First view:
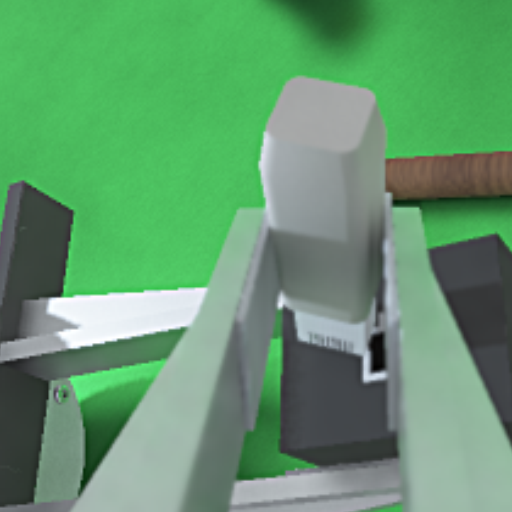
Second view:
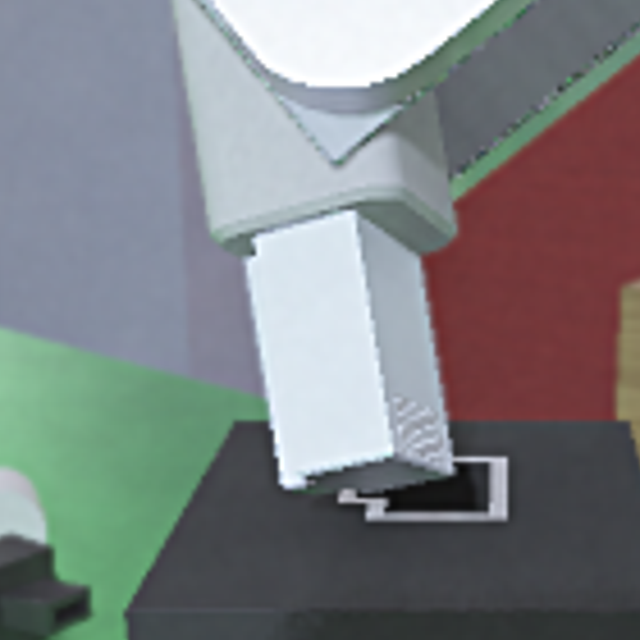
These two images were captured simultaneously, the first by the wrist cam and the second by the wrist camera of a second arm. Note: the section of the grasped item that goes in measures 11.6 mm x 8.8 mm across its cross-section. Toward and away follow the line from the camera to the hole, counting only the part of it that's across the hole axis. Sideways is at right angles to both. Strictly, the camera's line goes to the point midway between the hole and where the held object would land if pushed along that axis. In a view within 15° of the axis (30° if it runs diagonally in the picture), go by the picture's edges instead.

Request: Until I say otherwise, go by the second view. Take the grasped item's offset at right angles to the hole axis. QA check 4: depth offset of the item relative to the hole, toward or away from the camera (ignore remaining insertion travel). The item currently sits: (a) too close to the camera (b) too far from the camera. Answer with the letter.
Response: a
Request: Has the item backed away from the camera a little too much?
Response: No
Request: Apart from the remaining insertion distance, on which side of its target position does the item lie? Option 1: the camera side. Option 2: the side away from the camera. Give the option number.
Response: 1
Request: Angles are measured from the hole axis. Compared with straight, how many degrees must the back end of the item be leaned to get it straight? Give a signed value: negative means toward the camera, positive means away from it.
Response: -26.2°
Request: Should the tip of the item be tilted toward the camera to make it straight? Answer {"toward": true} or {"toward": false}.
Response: {"toward": false}
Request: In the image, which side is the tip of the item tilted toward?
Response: Right
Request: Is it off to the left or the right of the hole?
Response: left
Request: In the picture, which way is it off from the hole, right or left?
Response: left
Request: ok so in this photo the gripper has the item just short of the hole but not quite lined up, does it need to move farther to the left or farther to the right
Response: farther to the right
